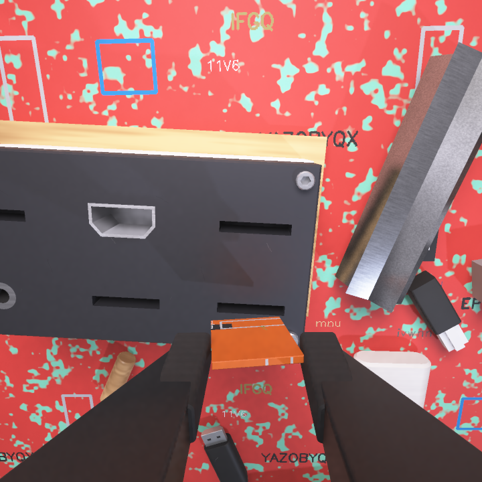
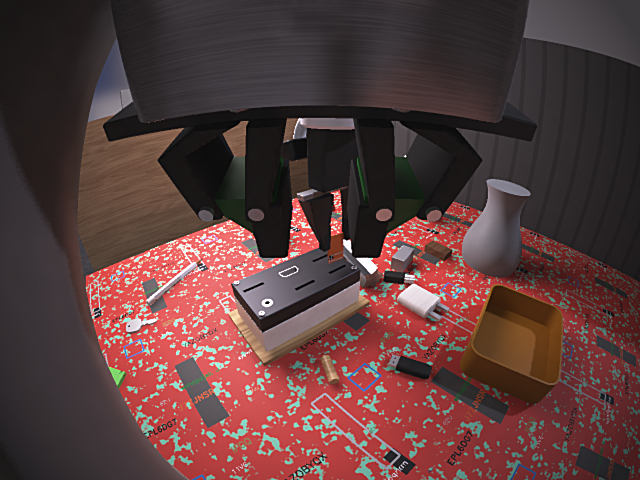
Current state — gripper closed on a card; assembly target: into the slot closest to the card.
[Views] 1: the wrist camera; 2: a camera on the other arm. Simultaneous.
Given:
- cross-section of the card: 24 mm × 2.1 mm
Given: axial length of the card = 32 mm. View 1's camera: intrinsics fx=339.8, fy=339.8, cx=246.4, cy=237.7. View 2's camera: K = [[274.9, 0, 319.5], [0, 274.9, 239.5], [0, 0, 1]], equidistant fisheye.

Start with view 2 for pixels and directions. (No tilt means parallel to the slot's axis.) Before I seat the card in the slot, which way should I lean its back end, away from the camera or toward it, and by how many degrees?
Toward the camera, by 12 degrees.

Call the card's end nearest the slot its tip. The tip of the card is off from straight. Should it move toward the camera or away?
away

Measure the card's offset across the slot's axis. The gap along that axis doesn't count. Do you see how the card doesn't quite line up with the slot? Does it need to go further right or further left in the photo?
It needs to go further right.

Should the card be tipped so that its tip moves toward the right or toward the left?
Its tip should move toward the left.

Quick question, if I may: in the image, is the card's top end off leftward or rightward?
It is off 2° leftward.

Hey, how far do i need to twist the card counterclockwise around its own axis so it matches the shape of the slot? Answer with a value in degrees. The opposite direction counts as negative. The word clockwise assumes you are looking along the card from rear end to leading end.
-4

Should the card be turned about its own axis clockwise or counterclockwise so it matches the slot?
clockwise
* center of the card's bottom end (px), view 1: [245, 321]
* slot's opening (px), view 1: [250, 309]
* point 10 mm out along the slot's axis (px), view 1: [250, 322]
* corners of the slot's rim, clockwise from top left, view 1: [217, 302], [284, 306], [284, 315], [216, 312]
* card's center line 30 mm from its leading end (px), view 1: [257, 359]
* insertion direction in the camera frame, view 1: [0.02, -0.26, 0.97]
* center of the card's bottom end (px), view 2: [335, 260]
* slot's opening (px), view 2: [337, 269]
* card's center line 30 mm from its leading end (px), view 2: [335, 236]
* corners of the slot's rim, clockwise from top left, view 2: [328, 272], [344, 264], [346, 265], [330, 274]
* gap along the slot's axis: 12 mm
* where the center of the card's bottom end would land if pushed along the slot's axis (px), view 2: [335, 269]
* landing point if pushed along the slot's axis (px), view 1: [246, 305]
